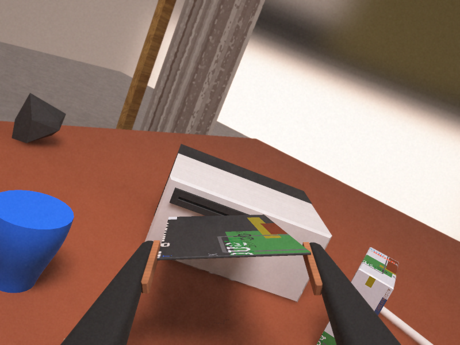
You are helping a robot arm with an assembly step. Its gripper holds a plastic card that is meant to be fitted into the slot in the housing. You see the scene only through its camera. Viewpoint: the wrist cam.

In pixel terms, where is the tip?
(217, 216)

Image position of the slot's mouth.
(221, 213)

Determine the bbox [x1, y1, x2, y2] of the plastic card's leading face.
[171, 214, 261, 218]

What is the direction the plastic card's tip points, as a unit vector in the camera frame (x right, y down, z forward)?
[-0.11, -0.05, 0.99]

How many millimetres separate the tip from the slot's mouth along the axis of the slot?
10.5 mm

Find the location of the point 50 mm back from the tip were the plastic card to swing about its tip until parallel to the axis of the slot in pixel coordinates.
(217, 260)

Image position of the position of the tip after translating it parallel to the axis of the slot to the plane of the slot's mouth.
(216, 209)

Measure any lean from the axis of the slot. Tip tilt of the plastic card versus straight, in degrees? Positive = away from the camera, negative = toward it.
+14°

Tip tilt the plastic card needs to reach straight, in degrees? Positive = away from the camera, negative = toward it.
-14°

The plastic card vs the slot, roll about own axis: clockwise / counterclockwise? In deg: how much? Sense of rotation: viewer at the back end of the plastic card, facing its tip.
Counterclockwise, 22°

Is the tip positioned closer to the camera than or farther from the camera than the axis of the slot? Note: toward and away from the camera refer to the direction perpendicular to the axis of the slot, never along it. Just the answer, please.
Closer

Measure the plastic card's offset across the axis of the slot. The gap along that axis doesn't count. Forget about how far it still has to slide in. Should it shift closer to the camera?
No

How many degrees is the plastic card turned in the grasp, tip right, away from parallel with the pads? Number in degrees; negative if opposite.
-6
